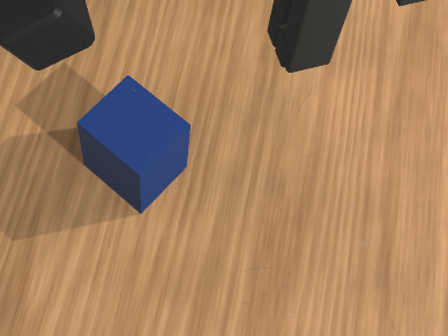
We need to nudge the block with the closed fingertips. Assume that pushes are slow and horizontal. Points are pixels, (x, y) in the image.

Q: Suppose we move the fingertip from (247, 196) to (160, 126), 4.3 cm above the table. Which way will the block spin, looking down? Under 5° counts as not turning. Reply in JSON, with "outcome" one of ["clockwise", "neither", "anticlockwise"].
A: {"outcome": "anticlockwise"}
